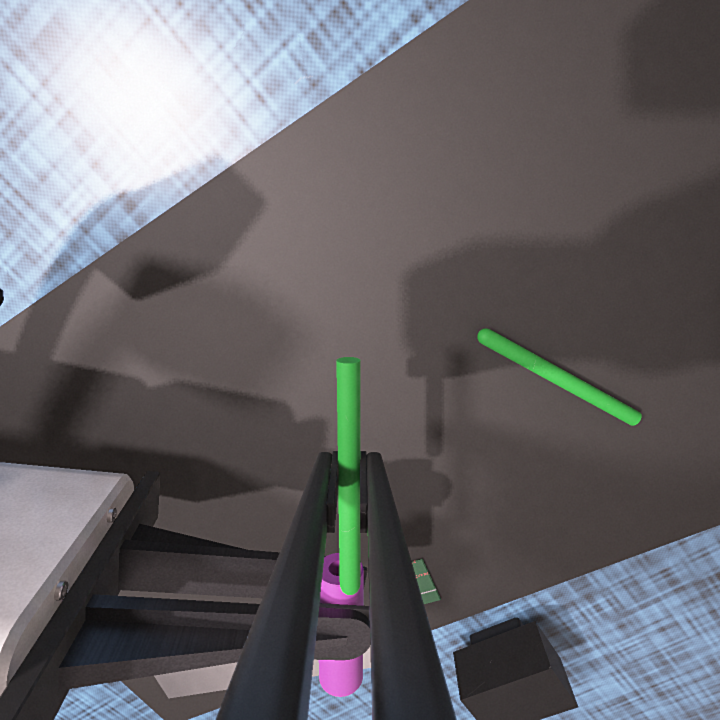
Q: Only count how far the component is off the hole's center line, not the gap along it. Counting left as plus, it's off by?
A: -3.3 mm
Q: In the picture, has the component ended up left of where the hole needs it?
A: No
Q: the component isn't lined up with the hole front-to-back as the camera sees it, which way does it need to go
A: back, away from the camera
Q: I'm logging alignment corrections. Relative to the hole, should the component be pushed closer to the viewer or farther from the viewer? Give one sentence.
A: It should be pushed farther from the viewer.
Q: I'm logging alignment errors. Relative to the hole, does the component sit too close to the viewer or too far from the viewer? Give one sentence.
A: It sits too close to the viewer.
